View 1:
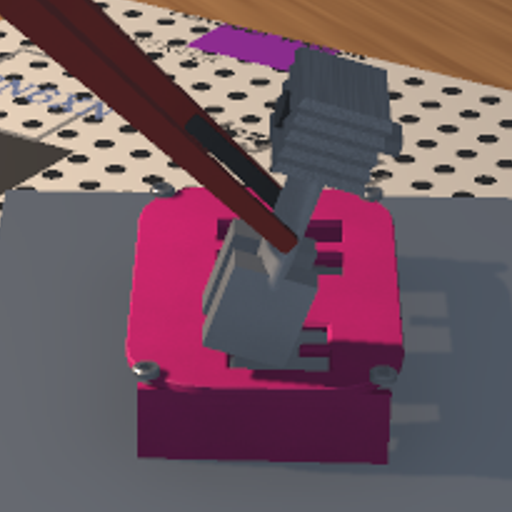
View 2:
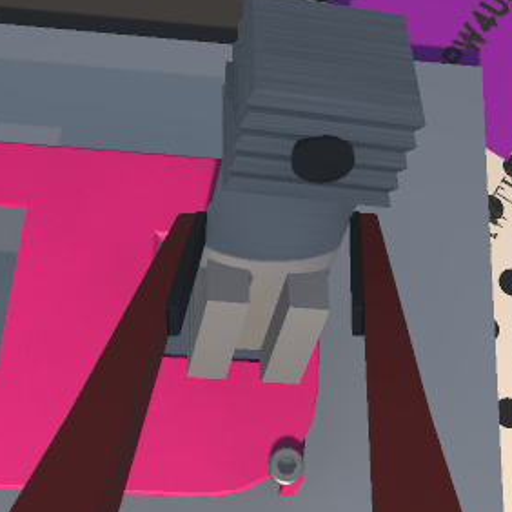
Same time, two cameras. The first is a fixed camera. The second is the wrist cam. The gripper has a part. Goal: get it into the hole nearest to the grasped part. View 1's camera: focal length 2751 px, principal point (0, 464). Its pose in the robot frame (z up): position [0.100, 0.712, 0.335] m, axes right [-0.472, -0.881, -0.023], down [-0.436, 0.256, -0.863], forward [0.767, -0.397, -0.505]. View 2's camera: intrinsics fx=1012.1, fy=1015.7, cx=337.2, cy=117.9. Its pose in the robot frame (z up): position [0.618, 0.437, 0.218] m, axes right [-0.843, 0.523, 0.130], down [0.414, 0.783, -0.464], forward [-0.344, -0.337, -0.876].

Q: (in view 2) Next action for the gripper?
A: Tilt the part's tail end 6° left and 18° toward the camera, pivoting on its tip. Twist it 3° clockwise, as seen from its tail end. Move the part 6.4 mm left and 8.7 mm away from the camera. Then slide it straight in.
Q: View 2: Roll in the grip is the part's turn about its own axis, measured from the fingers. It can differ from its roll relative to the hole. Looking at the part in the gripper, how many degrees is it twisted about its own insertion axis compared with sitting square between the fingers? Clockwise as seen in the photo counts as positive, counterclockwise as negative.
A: -5°
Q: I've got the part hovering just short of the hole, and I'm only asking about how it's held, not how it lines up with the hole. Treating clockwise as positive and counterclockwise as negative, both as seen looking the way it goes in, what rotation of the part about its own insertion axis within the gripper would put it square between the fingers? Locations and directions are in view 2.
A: 5°
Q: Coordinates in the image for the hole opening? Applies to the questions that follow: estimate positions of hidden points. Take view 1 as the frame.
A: (279, 344)
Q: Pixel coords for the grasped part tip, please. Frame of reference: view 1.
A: (242, 333)
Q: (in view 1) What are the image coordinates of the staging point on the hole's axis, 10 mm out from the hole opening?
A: (280, 307)
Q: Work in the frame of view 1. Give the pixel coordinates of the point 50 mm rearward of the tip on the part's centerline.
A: (313, 160)
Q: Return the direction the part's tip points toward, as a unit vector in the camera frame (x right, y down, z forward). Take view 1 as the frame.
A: [-0.27, 0.75, 0.60]
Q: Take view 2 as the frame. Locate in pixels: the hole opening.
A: (212, 295)
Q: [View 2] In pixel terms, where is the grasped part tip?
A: (242, 334)
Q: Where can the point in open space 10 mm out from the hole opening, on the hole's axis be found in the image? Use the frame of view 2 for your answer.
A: (213, 278)
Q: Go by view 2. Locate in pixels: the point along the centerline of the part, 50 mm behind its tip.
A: (301, 151)
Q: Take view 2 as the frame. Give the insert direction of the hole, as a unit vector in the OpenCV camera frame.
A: [-0.13, 0.46, 0.88]
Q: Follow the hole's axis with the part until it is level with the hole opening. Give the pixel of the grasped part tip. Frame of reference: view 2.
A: (240, 342)
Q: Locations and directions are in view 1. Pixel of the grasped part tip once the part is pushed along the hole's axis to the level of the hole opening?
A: (241, 356)
